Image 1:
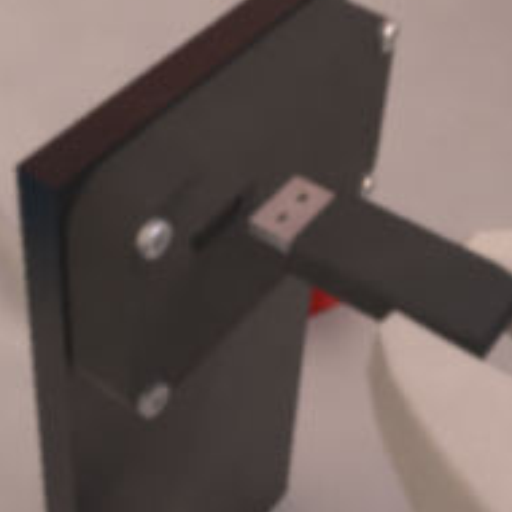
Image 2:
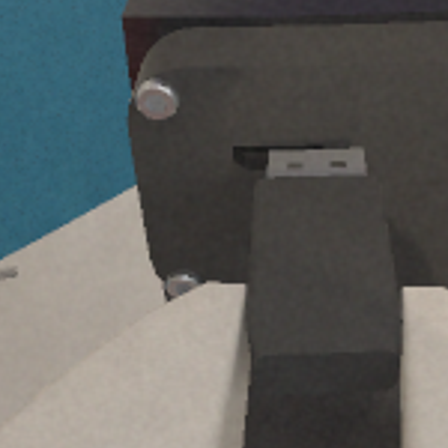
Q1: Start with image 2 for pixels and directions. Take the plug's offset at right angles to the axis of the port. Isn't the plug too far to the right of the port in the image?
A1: Yes
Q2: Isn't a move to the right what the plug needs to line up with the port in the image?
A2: No
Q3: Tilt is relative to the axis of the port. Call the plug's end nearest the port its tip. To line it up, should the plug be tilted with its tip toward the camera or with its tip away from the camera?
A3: Tilt it 2° with its tip toward the camera.
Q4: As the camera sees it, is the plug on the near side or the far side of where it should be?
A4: the near side
